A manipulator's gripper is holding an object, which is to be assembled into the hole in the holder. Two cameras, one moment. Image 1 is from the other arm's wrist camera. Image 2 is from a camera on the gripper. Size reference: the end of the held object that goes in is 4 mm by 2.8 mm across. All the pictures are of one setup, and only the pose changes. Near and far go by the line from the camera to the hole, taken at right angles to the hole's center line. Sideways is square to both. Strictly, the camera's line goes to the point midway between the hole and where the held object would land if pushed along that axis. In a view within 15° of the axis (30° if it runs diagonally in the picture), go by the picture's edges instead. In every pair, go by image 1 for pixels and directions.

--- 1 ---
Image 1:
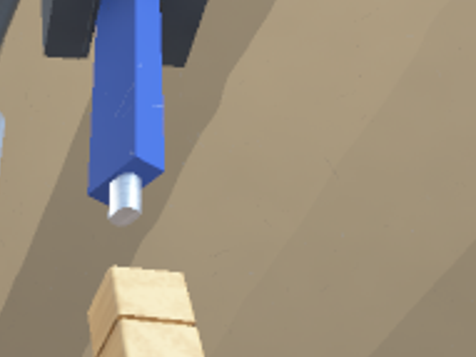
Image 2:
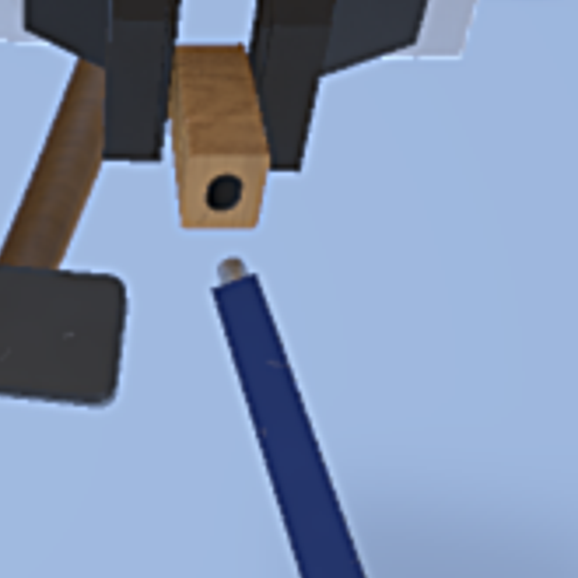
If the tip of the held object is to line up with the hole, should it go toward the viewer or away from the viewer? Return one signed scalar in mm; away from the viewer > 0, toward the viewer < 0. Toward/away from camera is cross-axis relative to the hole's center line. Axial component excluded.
1.6
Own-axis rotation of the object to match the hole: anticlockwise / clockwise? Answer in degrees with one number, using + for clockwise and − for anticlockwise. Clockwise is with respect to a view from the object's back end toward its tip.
22.8
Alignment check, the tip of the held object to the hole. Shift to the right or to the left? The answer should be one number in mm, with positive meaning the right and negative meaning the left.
-0.7
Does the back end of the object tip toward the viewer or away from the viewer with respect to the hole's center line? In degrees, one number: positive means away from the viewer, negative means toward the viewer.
0.0
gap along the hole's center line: 10.9 mm

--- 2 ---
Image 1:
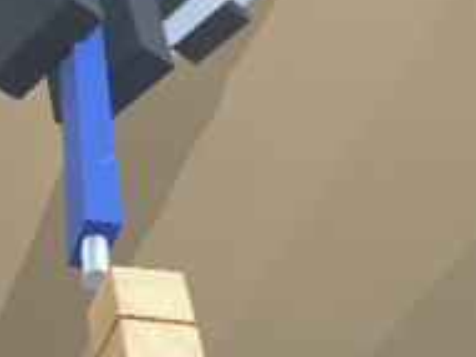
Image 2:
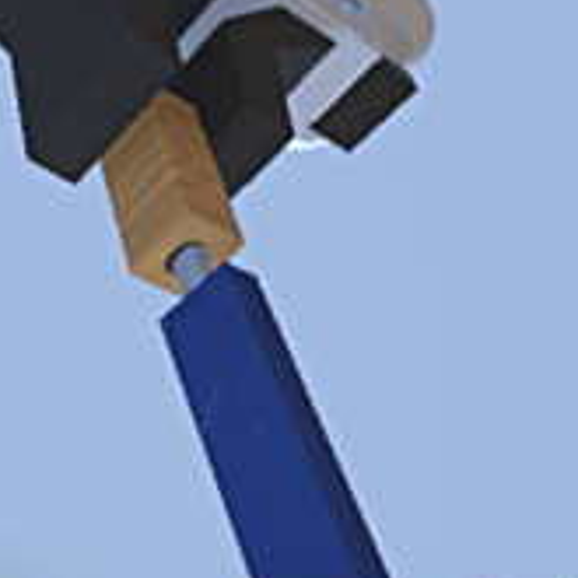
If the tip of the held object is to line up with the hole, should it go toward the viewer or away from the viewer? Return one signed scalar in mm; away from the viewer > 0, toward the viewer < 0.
-1.1
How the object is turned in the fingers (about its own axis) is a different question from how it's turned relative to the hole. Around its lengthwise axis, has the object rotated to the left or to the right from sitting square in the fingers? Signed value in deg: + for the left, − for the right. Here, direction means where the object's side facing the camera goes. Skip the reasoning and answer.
31.7
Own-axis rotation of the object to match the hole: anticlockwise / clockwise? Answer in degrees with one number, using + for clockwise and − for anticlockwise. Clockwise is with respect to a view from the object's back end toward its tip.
-1.3
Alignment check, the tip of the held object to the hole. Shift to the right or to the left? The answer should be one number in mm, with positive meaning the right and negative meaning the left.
3.7
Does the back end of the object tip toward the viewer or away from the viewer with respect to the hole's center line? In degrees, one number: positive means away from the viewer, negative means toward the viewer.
1.7
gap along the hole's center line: 3.8 mm

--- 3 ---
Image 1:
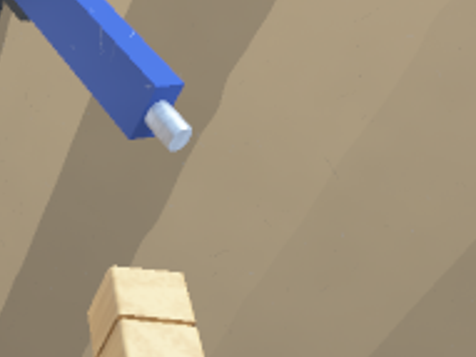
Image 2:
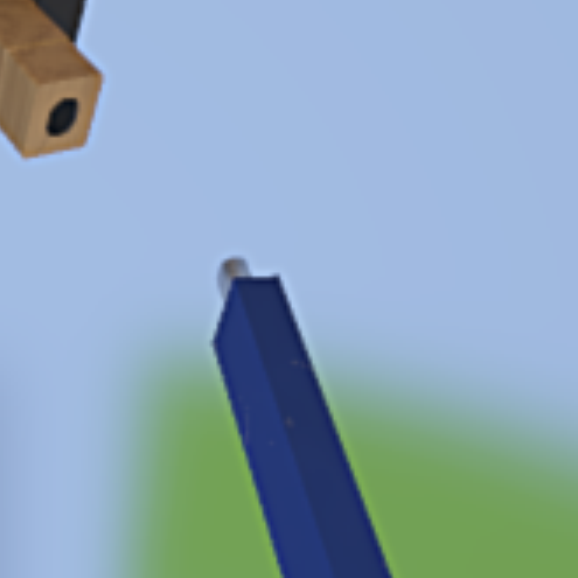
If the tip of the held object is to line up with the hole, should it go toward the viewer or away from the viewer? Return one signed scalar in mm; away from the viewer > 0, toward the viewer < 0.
0.7
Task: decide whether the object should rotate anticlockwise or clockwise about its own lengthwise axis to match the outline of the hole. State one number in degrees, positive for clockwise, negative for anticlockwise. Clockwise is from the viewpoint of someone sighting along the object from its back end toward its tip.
4.7
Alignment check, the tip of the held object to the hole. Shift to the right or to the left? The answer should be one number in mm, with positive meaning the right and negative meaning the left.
-9.1
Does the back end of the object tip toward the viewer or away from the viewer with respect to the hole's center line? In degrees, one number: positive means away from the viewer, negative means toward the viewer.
-10.9
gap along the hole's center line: 22.6 mm

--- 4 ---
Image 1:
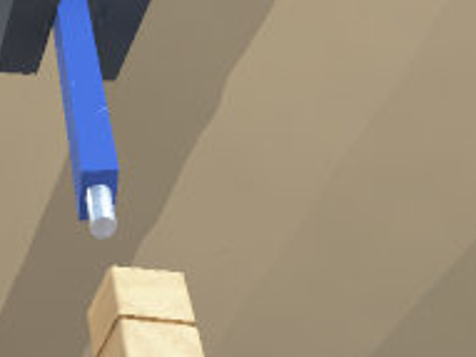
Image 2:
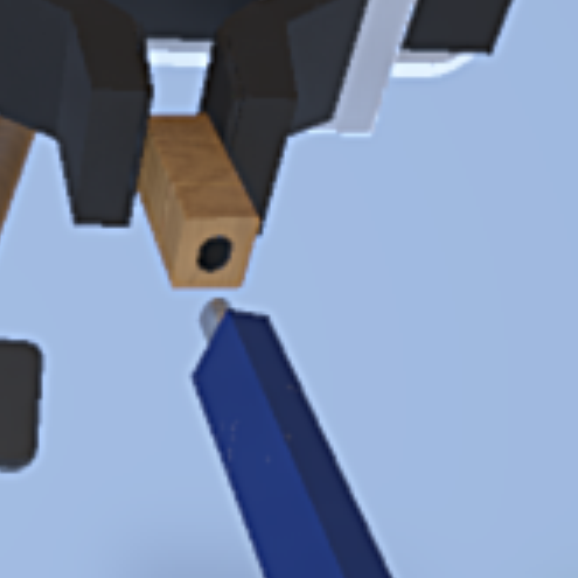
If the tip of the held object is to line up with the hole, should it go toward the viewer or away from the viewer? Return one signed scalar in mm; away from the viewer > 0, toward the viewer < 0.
1.4
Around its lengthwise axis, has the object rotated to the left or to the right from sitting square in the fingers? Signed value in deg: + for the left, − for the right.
12.6
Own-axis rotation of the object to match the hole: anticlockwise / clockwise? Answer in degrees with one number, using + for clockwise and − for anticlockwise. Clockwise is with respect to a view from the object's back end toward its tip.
-12.6
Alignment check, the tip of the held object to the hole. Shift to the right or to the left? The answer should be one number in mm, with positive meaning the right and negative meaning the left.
1.9
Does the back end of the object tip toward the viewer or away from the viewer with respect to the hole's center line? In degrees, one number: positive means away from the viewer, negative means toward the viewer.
0.3
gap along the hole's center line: 9.7 mm

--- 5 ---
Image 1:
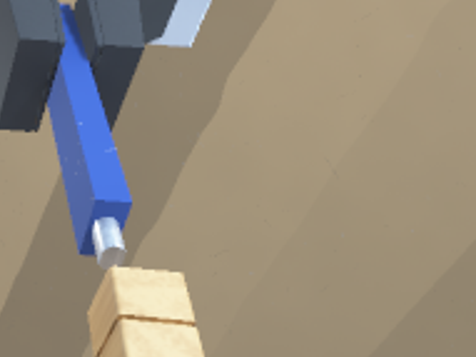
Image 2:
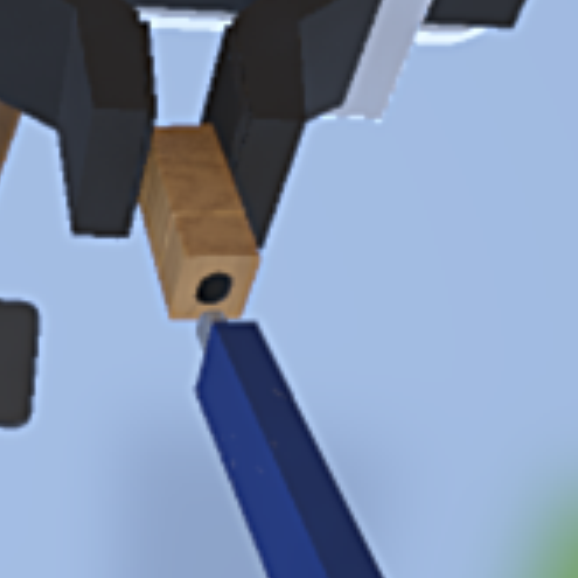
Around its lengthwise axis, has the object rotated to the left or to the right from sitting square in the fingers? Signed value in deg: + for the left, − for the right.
1.3
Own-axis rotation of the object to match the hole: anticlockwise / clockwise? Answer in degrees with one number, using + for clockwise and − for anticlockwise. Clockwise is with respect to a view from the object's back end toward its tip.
-1.3
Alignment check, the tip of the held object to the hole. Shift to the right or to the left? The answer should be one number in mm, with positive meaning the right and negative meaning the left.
1.5
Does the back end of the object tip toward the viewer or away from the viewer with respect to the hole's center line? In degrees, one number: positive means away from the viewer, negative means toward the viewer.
8.5
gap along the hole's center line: 5.4 mm
